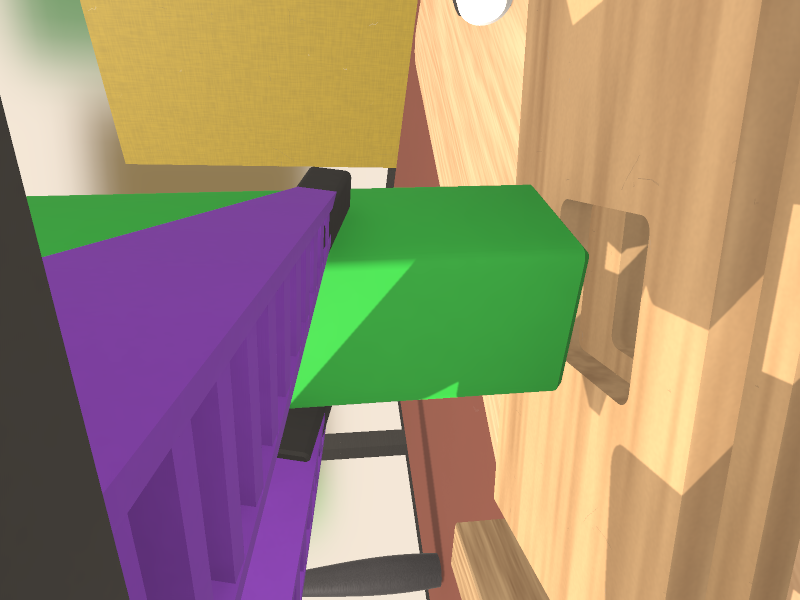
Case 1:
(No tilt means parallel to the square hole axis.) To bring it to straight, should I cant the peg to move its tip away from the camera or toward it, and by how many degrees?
Tip away from the camera, 3°
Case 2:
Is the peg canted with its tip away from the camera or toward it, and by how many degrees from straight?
Tip toward the camera, 3°
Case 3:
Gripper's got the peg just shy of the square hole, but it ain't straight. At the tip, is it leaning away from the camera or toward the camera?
Toward
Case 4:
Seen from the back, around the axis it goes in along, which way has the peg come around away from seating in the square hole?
Clockwise
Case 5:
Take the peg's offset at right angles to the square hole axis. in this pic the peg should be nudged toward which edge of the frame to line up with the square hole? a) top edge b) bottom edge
b
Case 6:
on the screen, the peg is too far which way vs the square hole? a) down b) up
b
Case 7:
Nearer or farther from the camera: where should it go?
nearer
